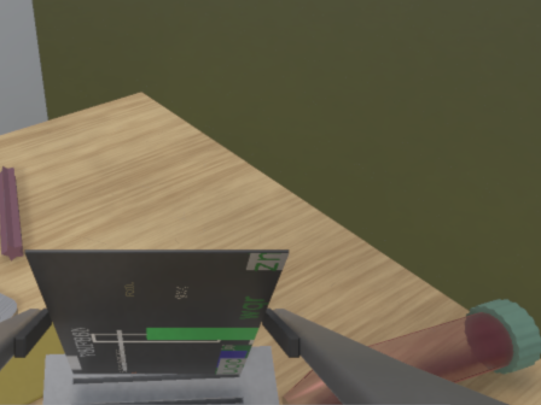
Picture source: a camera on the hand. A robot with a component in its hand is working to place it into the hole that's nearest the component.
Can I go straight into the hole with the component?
Not yet. Roll the component 2.4 degrees counterclockwise, as seen from its rear end. Then push it straight in.
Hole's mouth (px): (156,377)
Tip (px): (156,372)
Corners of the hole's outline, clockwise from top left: (74,378), (237,371), (238,377), (74,383)
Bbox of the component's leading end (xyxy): [77, 371, 236, 374]
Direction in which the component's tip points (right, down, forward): [0.00, 0.54, 0.84]
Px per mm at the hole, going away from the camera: 3.0
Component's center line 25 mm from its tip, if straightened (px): (157,347)
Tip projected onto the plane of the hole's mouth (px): (156,377)
